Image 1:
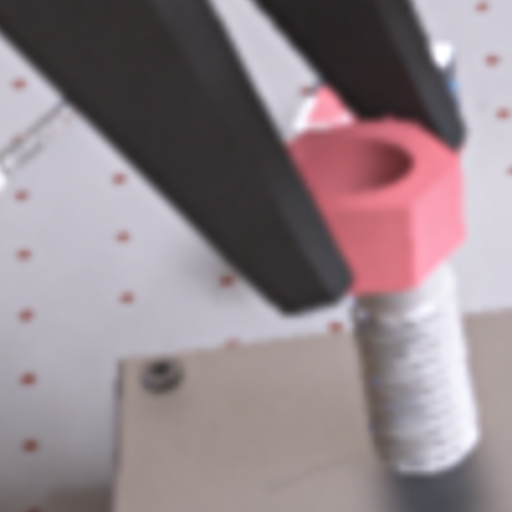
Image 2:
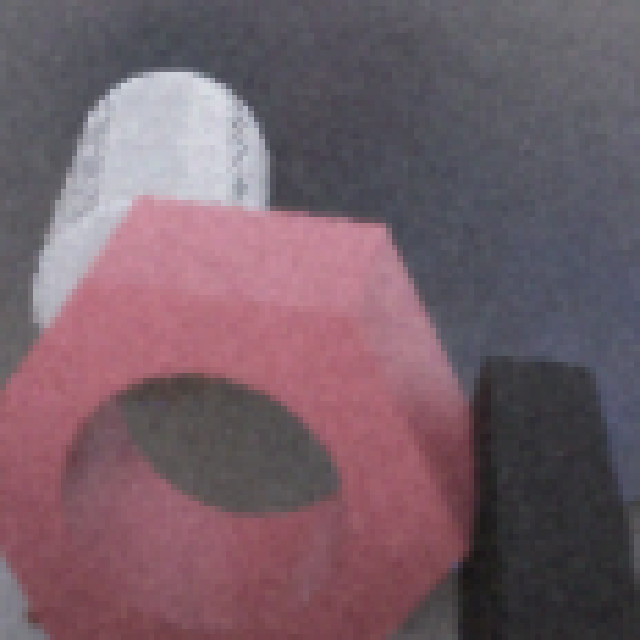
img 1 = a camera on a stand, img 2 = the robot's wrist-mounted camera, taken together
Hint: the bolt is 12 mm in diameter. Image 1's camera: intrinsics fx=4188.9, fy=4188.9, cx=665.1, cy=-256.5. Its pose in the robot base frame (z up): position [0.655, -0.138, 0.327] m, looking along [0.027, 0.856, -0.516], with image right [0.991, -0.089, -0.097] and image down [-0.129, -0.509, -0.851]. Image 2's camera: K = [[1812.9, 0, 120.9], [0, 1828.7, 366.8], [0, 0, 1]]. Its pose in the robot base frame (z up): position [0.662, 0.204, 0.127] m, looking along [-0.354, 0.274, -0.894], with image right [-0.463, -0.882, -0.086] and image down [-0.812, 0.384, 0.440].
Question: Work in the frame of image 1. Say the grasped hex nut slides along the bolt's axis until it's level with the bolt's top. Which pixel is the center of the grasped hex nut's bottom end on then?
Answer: (373, 312)
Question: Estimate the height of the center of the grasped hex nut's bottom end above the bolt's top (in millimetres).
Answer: 9
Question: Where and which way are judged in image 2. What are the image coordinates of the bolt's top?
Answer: (146, 308)
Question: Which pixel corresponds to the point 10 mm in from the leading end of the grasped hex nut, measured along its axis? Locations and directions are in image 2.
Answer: (202, 504)
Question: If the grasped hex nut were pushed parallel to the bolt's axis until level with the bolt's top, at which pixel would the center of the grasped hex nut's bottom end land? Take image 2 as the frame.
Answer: (250, 321)
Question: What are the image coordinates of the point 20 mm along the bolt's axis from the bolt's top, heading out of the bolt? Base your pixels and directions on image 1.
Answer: (375, 137)
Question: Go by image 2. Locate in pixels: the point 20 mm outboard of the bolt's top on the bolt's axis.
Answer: (110, 507)
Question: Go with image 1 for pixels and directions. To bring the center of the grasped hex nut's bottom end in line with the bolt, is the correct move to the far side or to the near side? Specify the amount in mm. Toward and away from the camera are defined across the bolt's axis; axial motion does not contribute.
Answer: 4 mm to the far side
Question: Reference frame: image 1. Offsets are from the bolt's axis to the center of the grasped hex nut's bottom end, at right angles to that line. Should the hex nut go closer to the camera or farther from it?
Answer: Farther
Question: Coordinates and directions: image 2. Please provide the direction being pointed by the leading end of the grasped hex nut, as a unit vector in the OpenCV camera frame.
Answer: [0.24, -0.42, 0.87]
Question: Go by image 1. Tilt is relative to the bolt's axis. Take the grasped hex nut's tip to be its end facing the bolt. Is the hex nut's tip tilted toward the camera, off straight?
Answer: Yes.
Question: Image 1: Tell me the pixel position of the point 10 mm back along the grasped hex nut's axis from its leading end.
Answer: (357, 167)
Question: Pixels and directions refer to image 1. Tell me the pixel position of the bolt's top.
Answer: (399, 283)
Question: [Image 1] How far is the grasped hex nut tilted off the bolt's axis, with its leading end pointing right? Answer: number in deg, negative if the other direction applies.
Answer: -5.3
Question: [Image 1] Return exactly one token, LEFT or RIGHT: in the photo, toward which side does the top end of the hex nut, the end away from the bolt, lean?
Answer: RIGHT
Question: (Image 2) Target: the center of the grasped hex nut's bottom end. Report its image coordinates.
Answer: (246, 400)
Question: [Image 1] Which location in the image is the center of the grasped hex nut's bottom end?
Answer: (362, 249)
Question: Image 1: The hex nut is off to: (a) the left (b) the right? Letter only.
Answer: a
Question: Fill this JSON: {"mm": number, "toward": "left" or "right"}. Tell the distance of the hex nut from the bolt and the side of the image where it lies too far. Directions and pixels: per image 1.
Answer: {"mm": 3, "toward": "left"}
